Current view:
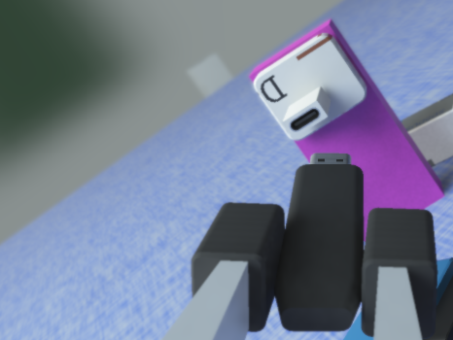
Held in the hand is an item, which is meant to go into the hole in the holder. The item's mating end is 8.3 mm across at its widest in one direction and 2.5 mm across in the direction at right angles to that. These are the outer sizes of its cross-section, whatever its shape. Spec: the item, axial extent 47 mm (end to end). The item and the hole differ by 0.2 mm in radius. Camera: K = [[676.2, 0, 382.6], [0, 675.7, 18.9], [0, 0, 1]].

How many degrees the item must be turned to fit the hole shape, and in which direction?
34° counterclockwise
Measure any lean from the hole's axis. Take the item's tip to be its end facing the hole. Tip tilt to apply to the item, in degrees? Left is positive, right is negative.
-3°
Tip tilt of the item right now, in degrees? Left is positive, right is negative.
+3°
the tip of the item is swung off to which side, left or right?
left
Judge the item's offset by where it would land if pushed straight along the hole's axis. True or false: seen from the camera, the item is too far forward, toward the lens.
True
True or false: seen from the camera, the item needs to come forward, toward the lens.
False
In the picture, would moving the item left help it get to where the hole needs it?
Yes
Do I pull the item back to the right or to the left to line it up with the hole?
left
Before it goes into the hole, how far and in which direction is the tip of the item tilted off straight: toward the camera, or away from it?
7° toward the camera
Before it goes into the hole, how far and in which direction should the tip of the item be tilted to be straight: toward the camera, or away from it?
7° away from the camera
